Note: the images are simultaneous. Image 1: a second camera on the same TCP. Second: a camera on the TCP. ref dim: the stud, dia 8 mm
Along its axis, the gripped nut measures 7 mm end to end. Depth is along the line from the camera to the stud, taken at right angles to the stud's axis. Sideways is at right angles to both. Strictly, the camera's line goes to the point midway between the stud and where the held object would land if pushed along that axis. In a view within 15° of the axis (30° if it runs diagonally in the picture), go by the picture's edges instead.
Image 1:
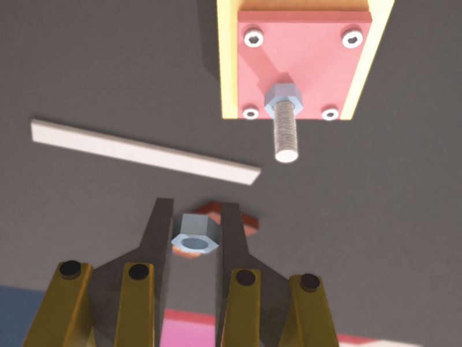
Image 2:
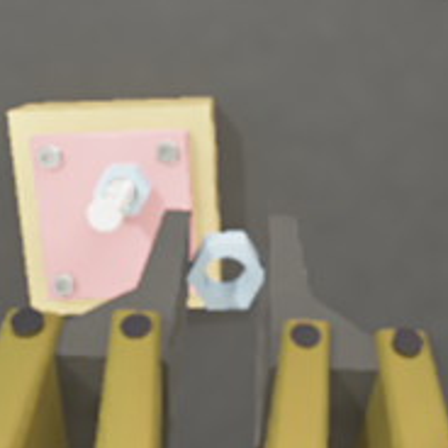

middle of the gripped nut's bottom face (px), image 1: (197, 223)
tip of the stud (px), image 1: (286, 156)
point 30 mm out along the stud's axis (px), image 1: (291, 236)
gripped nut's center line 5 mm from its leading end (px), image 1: (195, 238)
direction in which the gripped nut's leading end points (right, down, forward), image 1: [0.08, -0.83, 0.55]
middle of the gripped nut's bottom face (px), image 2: (225, 263)
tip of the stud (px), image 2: (104, 215)
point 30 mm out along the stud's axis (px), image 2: (71, 260)
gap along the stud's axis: 27 mm
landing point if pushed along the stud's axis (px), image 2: (228, 222)
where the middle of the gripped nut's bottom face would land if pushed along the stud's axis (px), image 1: (202, 150)

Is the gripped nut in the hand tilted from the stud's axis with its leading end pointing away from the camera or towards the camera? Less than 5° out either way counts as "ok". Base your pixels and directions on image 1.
ok

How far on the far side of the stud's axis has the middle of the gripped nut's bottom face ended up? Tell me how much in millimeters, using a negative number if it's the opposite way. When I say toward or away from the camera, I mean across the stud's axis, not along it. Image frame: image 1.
-3

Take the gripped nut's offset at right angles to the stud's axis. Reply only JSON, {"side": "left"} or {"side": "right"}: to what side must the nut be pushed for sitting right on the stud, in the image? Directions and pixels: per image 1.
{"side": "right"}

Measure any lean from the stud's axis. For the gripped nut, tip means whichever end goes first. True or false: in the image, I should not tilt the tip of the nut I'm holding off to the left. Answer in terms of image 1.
False

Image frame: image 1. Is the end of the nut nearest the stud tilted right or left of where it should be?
right

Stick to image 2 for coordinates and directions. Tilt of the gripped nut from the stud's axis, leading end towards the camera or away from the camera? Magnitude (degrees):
0.4° towards
